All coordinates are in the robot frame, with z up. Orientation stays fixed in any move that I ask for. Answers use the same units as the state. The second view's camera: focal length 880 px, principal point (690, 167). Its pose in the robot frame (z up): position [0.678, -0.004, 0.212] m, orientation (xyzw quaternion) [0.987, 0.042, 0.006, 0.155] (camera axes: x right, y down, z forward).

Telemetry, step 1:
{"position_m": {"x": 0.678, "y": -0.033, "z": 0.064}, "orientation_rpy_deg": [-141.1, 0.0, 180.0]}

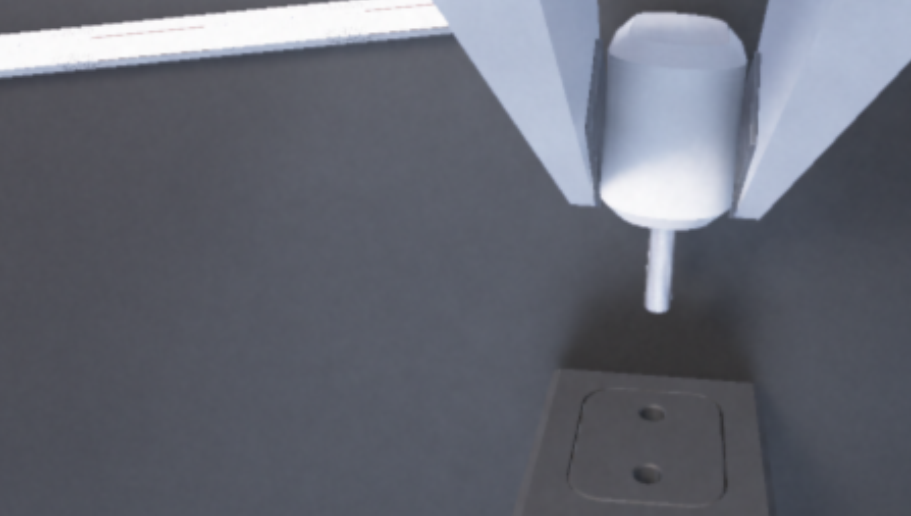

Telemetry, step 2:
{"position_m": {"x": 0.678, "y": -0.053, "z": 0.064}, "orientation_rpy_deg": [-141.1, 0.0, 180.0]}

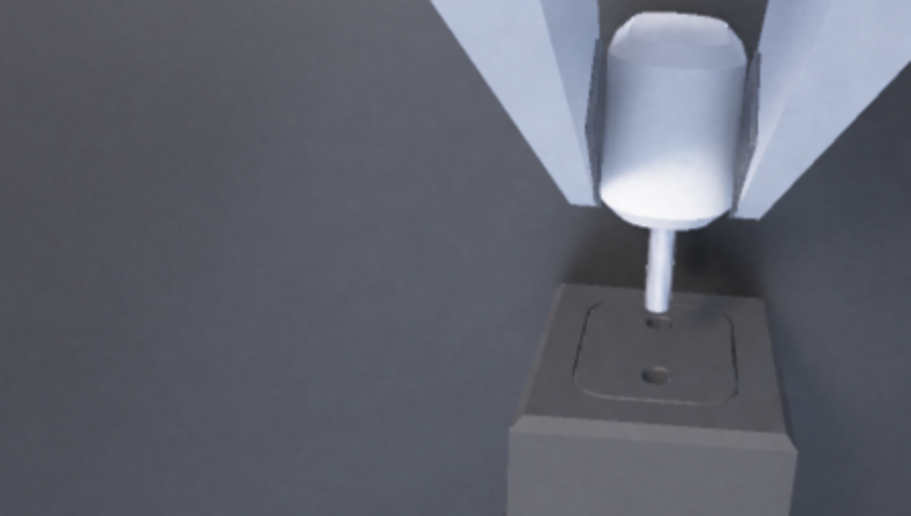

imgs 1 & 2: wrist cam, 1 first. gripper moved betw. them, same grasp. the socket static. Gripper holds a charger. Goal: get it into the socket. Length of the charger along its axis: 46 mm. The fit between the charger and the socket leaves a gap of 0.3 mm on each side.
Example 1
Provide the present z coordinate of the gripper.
0.064
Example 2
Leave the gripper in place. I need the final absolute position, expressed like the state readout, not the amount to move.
{"x": 0.678, "y": -0.053, "z": 0.064}
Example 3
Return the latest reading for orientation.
[-141.1, 0.0, 180.0]
